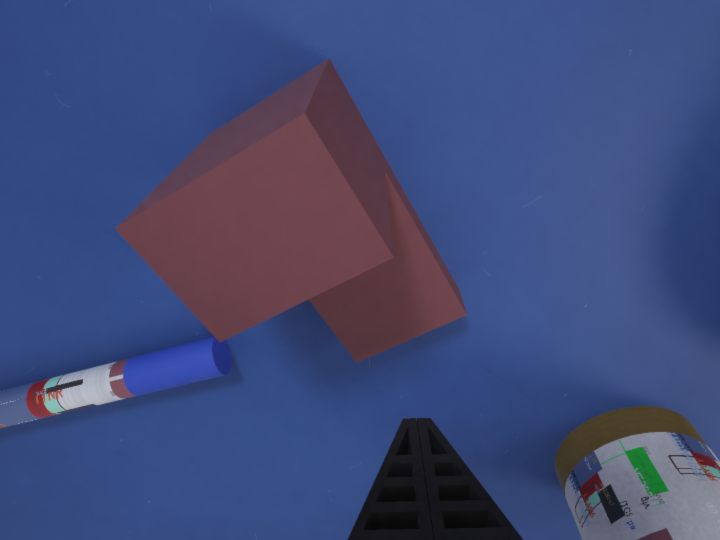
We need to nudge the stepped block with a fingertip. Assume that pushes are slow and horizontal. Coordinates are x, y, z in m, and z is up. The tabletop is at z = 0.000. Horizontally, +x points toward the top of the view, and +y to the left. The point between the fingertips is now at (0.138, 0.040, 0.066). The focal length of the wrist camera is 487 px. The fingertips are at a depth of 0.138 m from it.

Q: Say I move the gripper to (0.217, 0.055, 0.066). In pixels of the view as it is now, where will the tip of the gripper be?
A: (366, 168)

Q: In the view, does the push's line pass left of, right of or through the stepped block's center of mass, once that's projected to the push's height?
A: Right of it

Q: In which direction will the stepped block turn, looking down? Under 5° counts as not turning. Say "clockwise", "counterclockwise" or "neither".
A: counterclockwise

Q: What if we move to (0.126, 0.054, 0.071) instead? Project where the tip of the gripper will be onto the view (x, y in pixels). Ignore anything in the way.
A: (369, 477)

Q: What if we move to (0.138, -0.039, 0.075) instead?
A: (718, 464)

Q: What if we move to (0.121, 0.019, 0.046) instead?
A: (473, 424)

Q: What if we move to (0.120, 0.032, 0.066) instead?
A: (441, 477)
